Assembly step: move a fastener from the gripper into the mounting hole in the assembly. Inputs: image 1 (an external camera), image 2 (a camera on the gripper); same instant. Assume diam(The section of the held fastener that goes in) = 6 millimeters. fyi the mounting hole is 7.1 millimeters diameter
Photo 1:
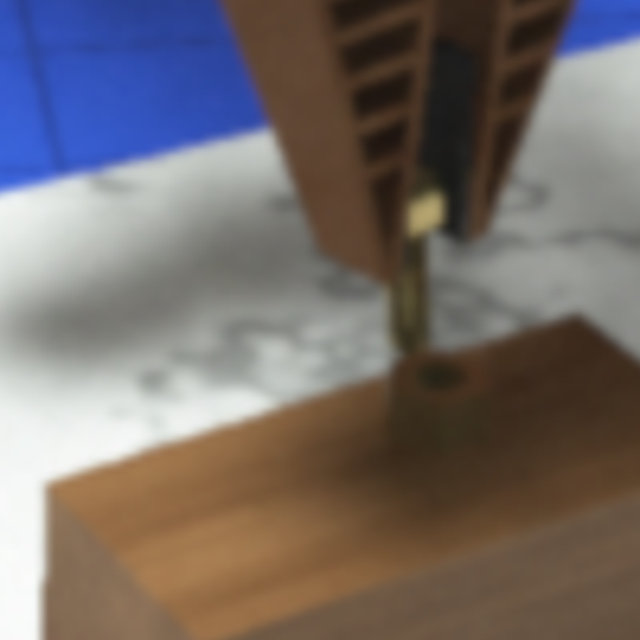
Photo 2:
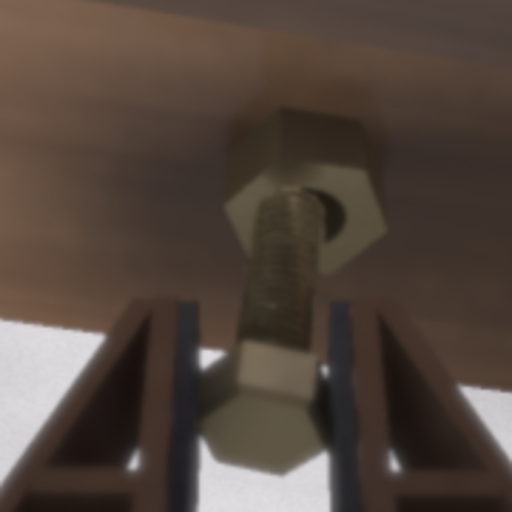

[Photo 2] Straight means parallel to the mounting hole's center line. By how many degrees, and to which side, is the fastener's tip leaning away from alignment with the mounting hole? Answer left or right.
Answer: 6 degrees, right
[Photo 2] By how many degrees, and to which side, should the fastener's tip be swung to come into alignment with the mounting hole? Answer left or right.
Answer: 6 degrees, left
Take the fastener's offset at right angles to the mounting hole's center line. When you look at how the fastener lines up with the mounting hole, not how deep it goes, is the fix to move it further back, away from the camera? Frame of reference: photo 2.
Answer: Yes
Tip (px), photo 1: (409, 342)
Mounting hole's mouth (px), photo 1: (439, 376)
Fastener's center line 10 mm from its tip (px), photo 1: (407, 276)
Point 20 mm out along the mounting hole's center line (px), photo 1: (444, 238)
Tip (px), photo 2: (290, 212)
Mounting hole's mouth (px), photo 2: (306, 218)
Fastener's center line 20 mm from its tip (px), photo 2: (266, 394)
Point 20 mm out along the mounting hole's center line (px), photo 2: (311, 392)
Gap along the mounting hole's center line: 3.7 mm
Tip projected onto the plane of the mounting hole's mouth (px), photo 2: (289, 183)
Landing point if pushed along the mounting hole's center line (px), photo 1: (408, 368)
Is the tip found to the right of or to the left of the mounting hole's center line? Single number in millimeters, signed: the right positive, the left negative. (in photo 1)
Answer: -4.0
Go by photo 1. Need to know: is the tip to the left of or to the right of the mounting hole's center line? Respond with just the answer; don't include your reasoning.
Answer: Left
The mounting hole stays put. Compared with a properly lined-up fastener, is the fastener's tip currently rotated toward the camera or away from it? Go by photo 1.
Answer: The tip is rotated 4° away from the camera.
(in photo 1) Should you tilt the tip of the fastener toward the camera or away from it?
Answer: toward
